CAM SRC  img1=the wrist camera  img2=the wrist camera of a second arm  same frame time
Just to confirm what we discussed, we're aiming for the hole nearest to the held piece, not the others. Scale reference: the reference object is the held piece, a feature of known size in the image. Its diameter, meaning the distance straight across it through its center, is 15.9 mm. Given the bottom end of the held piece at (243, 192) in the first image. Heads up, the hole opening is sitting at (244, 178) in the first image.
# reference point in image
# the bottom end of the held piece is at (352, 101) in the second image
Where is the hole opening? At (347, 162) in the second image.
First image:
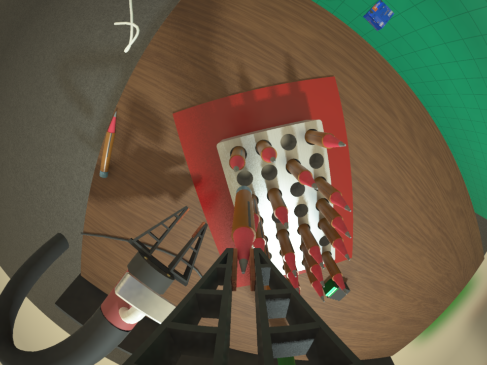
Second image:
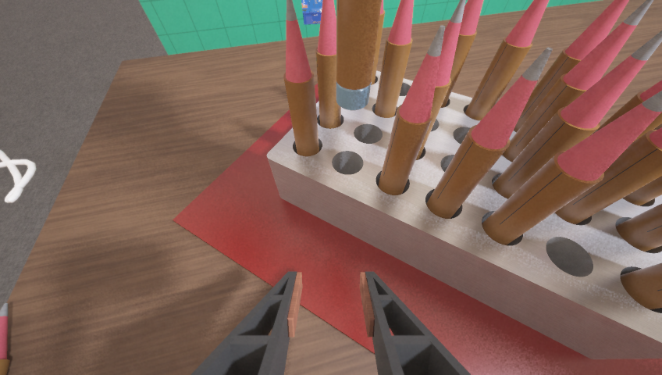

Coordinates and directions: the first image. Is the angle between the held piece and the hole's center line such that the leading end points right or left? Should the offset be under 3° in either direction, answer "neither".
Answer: neither

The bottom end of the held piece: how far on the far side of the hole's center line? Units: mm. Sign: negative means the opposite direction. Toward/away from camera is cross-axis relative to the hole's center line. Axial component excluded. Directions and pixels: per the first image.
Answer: 2
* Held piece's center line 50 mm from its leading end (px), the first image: (243, 214)
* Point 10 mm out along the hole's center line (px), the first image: (244, 180)
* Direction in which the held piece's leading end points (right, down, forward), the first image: [0.00, -0.29, 0.96]
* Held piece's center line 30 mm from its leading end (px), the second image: (356, 35)
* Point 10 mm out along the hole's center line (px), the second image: (348, 151)
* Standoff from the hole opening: 48 mm
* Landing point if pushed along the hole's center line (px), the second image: (348, 164)
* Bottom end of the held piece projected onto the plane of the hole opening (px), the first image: (243, 179)
